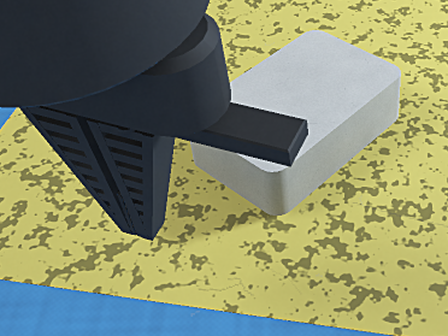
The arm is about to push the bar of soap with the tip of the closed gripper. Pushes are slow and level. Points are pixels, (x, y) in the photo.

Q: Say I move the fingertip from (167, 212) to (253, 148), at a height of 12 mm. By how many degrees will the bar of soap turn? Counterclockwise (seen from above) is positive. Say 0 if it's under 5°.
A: 0
